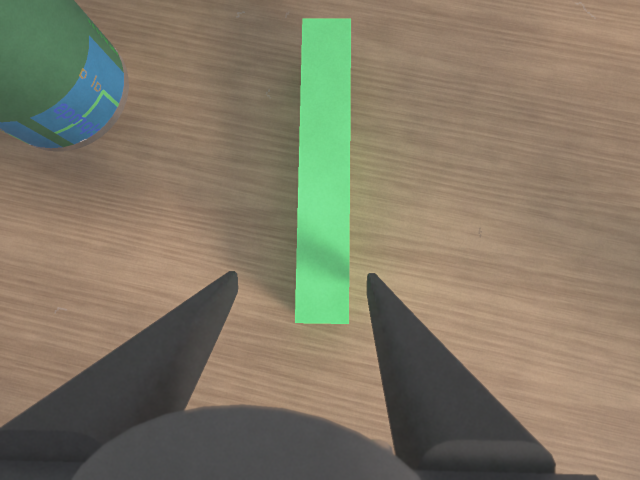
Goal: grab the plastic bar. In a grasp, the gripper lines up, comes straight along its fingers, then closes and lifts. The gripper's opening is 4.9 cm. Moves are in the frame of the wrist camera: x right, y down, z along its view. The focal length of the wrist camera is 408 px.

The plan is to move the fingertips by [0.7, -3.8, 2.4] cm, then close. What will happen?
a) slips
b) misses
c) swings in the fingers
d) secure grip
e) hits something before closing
d

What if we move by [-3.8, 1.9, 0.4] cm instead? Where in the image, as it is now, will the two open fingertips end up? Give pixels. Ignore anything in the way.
[142, 329] and [267, 331]

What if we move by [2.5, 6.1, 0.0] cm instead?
[304, 440] and [433, 443]

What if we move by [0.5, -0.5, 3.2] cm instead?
[261, 264] and [368, 265]

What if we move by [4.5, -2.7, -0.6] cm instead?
[356, 210] and [492, 211]
